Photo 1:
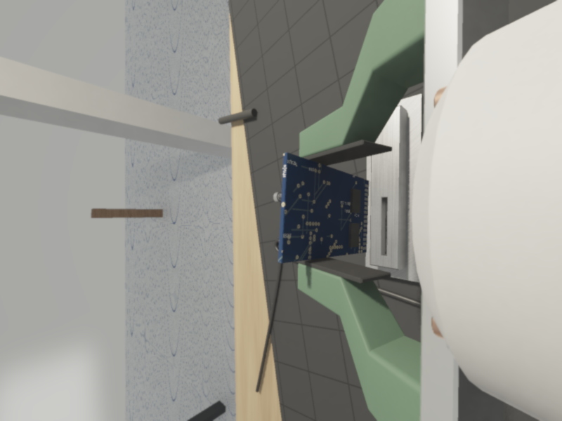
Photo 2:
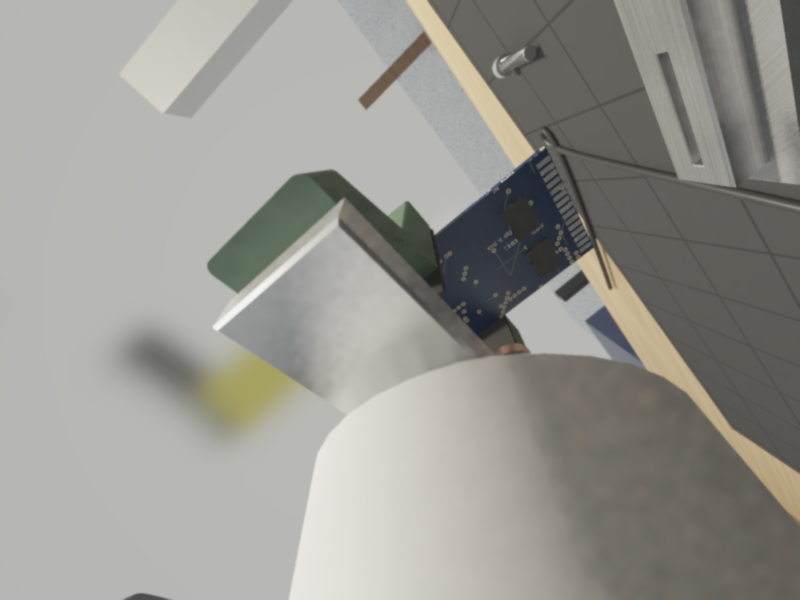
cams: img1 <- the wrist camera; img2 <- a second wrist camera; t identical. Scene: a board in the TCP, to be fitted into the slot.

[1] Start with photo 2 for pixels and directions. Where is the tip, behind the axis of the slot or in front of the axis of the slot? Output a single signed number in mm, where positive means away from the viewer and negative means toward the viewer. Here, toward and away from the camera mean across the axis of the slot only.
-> -9.1
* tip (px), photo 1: (366, 216)
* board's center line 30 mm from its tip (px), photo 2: (476, 273)
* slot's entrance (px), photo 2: (681, 114)
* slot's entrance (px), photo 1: (384, 226)
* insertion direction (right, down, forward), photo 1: [0.70, 0.01, 0.71]
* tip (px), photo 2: (570, 200)
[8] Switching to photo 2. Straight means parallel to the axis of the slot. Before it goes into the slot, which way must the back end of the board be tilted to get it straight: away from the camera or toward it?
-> The back end must be tilted 2° away from the camera.
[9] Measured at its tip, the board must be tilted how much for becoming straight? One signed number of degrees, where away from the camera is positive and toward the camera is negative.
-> -2°
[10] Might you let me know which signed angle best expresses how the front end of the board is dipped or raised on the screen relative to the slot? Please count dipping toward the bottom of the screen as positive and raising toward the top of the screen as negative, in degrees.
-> +3°
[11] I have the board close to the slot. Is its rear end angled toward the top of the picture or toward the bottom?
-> Top
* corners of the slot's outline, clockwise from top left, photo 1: (381, 197), (387, 197), (386, 256), (381, 255)
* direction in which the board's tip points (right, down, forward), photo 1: [0.70, 0.06, 0.71]
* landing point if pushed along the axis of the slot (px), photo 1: (396, 215)
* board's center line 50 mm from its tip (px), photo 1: (294, 208)
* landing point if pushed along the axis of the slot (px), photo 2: (698, 90)
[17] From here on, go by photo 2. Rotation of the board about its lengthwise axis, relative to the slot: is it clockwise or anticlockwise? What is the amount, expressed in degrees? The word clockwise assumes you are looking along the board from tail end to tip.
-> 0°
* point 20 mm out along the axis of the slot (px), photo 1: (369, 227)
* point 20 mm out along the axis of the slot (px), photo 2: (617, 168)
